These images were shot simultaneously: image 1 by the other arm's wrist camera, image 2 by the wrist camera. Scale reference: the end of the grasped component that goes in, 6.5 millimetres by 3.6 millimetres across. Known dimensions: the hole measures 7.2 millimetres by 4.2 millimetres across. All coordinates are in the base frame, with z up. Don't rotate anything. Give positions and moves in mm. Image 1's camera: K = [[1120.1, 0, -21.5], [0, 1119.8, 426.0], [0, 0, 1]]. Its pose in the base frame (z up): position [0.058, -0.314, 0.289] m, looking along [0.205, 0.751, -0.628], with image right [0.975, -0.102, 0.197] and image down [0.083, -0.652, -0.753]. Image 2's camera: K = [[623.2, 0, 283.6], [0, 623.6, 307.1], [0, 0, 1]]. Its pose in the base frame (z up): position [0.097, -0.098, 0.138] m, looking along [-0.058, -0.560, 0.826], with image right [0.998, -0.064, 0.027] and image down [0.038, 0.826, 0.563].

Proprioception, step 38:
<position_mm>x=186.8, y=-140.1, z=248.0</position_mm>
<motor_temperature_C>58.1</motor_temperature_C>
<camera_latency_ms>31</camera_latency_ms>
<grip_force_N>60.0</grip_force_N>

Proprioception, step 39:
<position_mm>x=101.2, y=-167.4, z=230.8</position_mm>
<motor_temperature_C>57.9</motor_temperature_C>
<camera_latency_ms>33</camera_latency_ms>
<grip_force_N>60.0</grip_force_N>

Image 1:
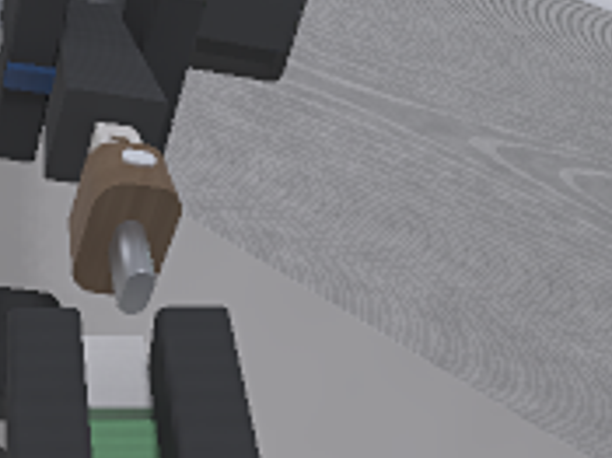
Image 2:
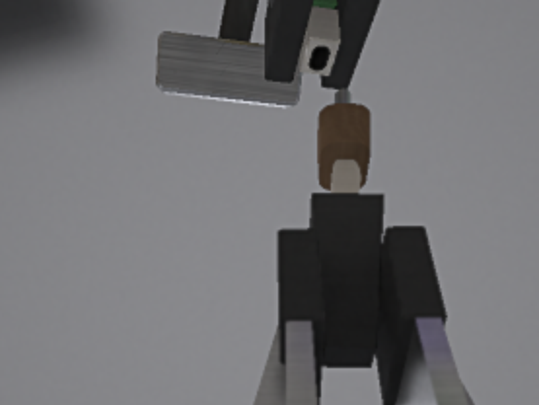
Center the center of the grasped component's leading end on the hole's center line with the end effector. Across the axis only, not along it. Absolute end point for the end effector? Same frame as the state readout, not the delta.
x=96.8, y=-167.0, z=230.2

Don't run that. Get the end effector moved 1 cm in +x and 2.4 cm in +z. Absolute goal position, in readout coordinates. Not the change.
x=111.2, y=-167.4, z=254.8

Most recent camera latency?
33 ms
